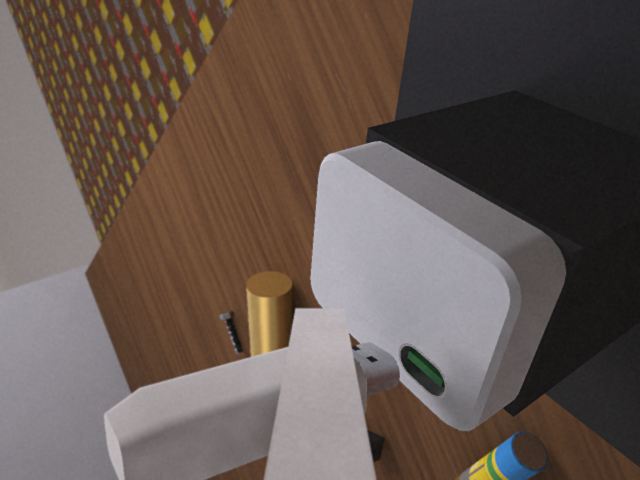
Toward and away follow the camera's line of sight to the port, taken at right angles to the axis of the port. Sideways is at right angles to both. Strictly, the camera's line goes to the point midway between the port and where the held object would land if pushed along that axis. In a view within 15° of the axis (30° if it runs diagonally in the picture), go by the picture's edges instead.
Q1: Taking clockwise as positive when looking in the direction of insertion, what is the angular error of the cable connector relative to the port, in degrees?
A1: -18.3°
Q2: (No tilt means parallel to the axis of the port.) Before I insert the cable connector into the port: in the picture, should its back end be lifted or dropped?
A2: Dropped
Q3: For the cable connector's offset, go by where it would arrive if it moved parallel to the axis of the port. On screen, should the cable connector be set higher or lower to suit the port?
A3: lower
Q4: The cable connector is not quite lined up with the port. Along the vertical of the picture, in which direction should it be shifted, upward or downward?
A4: Downward
